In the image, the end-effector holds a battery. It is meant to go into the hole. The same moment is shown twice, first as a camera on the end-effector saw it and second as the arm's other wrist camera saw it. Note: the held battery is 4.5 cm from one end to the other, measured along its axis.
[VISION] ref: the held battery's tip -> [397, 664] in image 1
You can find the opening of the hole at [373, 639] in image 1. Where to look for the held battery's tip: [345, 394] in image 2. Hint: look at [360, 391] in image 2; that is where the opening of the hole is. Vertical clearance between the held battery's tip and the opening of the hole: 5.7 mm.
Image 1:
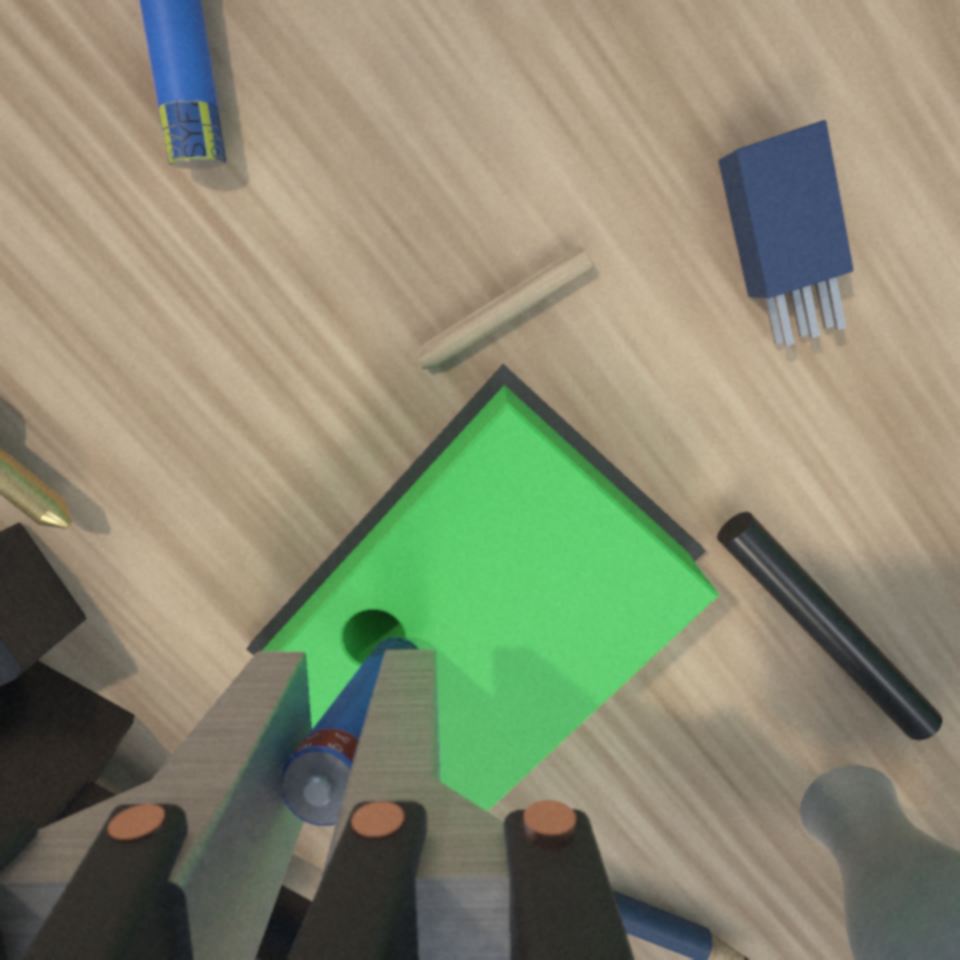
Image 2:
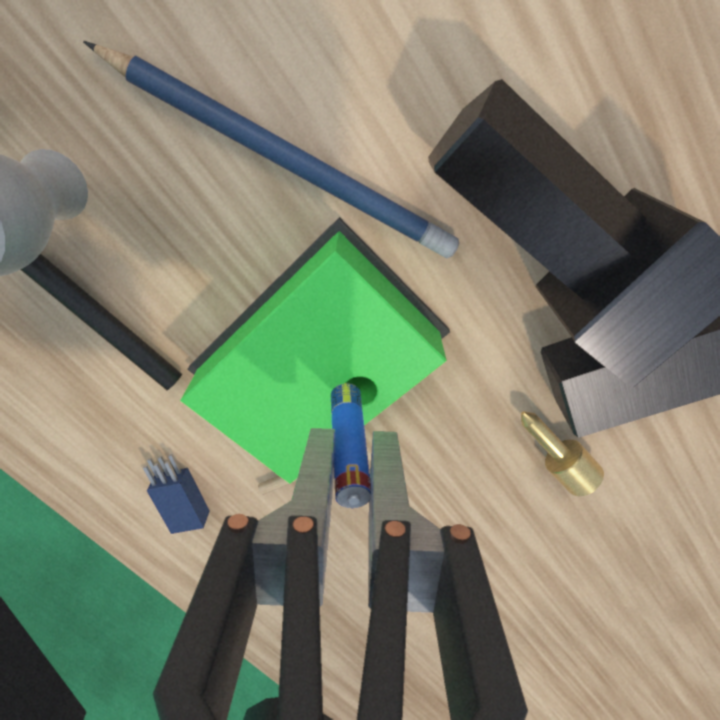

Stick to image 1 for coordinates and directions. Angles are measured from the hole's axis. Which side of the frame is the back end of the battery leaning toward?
Left
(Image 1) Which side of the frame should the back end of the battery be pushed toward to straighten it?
Right
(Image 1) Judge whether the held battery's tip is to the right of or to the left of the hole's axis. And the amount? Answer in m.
0.0055 m right
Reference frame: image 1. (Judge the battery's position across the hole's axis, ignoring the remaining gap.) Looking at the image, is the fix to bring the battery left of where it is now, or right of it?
The fix is to bring it left.
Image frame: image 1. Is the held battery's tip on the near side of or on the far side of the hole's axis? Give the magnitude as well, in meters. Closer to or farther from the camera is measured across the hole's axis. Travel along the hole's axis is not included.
0.0006 m to the far side
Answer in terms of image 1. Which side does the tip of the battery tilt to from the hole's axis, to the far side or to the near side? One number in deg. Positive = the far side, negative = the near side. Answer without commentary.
7
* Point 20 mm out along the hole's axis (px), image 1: [355, 696]
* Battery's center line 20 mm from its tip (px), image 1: [369, 709]
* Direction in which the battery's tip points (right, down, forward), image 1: [0.11, -0.10, 0.99]
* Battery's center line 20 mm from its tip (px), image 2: [348, 436]
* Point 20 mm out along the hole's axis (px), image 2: [359, 424]
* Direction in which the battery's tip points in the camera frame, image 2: [-0.07, -0.61, 0.79]
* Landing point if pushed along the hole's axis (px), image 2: [346, 385]
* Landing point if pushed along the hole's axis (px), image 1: [401, 649]
